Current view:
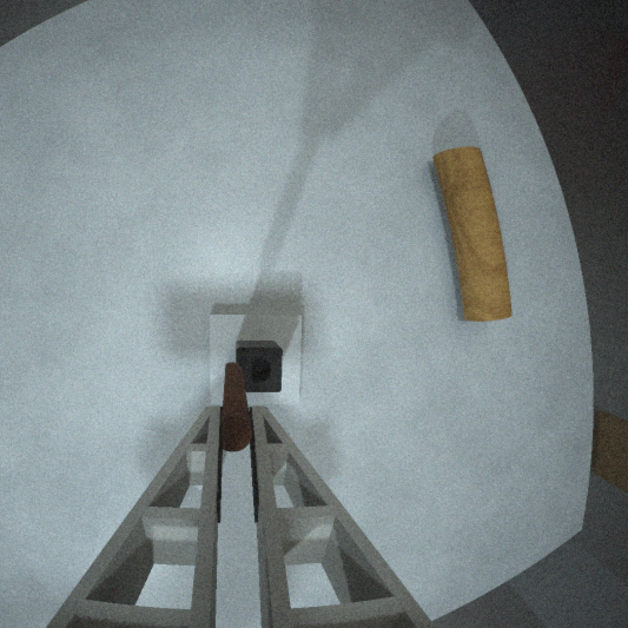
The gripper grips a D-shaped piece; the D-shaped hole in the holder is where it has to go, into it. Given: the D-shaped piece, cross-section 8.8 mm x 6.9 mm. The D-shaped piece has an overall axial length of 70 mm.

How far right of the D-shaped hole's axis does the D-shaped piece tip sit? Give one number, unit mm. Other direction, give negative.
-12

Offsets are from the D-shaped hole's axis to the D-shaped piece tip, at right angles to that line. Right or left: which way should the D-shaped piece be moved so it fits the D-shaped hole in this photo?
right

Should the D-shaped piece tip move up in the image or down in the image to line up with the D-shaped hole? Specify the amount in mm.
down, 1 mm

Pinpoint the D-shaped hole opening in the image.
(259, 370)

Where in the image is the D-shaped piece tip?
(231, 372)

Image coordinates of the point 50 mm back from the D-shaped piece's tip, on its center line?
(232, 409)

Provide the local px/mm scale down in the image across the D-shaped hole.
2.3

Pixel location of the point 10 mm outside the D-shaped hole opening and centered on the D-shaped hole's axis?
(261, 375)

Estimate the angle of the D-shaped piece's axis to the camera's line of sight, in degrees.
12°

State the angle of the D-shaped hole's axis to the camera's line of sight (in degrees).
12°

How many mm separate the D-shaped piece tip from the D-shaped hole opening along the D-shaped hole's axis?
Hard to tell from nearly end-on: about 2 to 19 mm. A side view would help.

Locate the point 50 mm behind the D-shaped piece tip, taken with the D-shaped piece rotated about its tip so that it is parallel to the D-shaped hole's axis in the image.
(232, 410)

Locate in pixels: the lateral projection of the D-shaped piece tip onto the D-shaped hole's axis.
(260, 374)

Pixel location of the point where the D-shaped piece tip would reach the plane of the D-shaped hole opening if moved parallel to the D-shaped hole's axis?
(231, 368)
